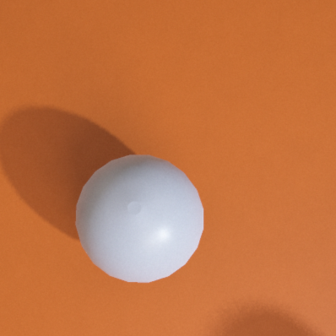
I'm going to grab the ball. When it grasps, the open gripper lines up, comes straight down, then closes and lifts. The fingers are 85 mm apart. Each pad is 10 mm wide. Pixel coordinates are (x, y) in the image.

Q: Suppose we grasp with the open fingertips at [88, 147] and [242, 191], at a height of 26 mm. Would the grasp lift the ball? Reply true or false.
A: false
